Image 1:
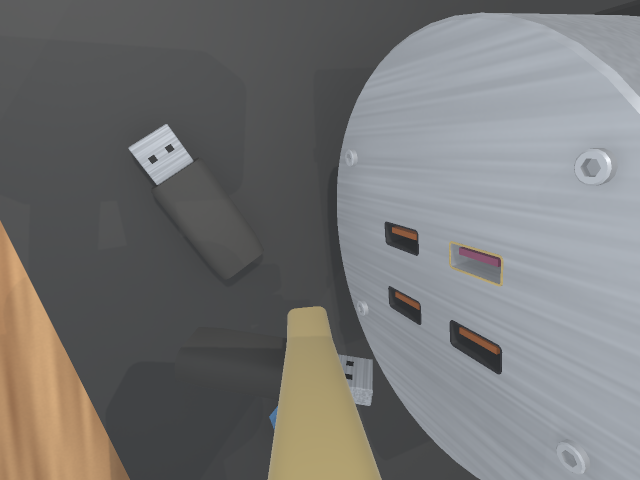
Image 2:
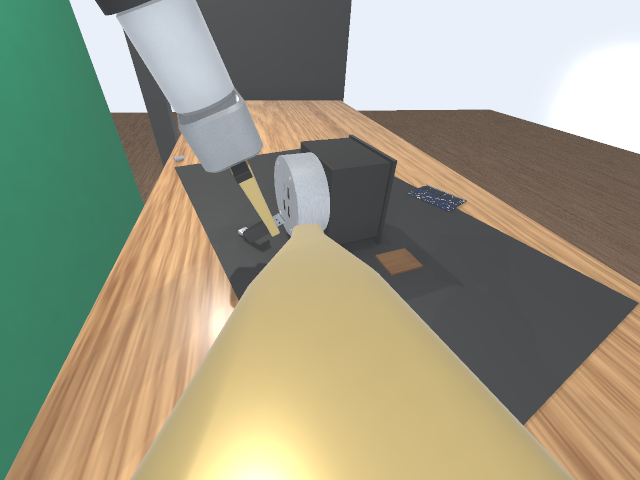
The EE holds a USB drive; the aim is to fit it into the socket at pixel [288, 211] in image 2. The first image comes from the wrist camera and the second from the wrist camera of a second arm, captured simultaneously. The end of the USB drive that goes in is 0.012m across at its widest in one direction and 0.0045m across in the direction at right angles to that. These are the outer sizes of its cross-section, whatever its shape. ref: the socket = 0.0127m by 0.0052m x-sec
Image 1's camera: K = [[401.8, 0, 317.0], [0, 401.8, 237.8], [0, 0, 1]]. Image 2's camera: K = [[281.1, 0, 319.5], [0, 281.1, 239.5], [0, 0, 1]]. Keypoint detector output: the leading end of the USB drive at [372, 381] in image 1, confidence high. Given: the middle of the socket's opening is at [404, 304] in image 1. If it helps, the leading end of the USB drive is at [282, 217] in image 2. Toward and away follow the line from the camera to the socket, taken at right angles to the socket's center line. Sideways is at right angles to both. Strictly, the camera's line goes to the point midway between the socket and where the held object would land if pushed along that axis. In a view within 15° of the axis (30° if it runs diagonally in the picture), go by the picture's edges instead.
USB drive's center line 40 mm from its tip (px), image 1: [210, 355]
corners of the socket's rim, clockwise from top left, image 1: [389, 286], [419, 303], [420, 324], [390, 305]
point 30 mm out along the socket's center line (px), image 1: [290, 338]
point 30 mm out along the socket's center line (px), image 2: [262, 216]
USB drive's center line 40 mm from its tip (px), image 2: [251, 235]
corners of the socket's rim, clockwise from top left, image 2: [288, 205], [289, 208], [289, 217], [288, 215]
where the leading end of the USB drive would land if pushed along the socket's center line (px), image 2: [293, 215]
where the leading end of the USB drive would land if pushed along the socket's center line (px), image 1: [415, 366]

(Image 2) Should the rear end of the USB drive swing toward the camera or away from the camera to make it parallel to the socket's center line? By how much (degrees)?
toward, 27.2 degrees

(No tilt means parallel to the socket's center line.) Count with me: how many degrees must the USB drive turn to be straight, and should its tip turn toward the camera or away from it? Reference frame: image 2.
27.2 degrees, away from the camera.

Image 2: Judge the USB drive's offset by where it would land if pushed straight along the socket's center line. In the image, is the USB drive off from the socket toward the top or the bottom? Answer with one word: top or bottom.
bottom

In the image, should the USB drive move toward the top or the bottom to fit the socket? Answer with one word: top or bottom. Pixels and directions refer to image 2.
top

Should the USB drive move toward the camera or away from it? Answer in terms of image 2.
away

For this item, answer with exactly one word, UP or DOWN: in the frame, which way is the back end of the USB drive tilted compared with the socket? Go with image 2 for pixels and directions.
DOWN

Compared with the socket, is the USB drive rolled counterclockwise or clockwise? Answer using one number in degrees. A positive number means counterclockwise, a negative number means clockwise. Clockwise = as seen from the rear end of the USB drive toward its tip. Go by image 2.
-4.2
